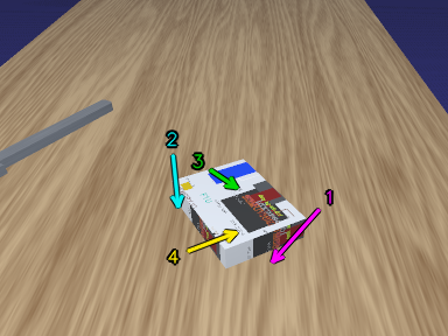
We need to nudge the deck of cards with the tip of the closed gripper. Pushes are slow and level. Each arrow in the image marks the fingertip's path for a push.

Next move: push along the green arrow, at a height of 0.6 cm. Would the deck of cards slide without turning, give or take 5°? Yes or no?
No
